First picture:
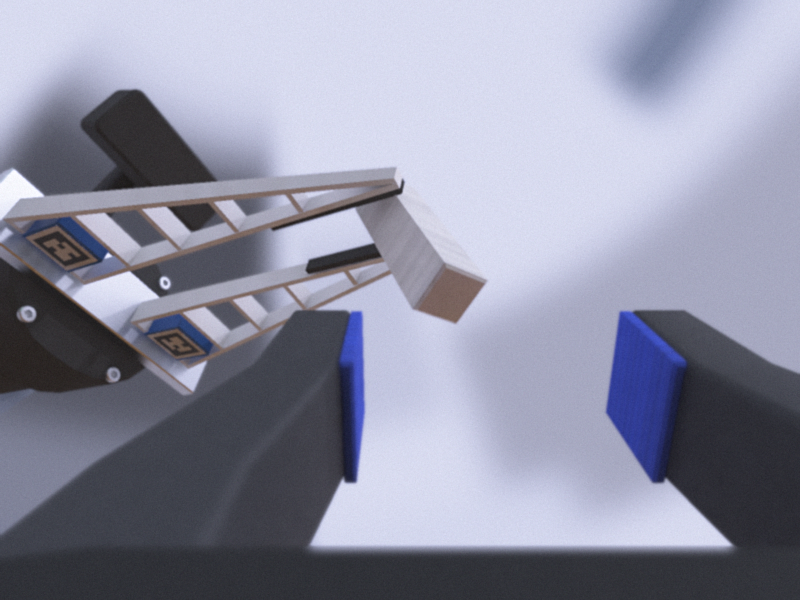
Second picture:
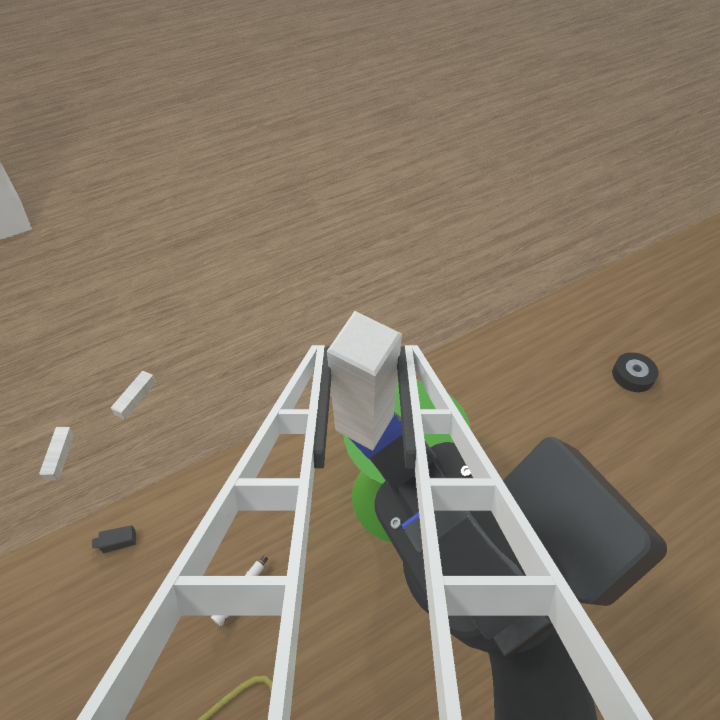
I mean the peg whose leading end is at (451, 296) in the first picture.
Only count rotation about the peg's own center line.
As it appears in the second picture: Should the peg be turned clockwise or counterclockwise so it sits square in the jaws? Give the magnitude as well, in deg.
30 degrees counterclockwise

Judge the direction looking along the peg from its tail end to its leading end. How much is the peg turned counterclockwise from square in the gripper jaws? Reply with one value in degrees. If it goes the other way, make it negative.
-30

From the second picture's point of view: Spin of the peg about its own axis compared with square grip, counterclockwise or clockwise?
clockwise

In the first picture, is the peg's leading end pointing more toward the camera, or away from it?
toward
